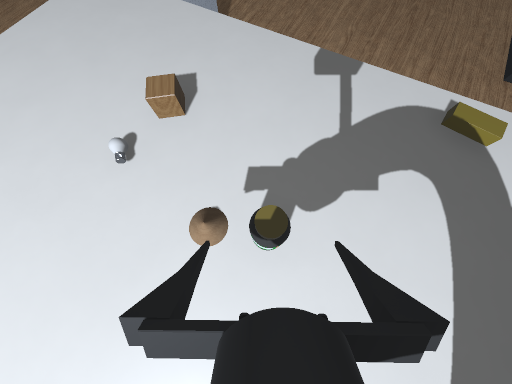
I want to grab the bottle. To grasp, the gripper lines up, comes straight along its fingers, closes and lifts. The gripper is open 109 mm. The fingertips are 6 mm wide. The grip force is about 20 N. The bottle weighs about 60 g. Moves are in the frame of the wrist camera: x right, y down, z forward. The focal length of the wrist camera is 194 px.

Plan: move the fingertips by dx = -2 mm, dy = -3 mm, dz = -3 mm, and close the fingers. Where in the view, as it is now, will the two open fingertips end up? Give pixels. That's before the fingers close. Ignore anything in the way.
(207, 239) and (334, 240)

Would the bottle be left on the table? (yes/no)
yes

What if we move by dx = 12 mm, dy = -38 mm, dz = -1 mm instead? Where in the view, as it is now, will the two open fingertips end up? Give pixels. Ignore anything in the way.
(223, 199) and (349, 199)
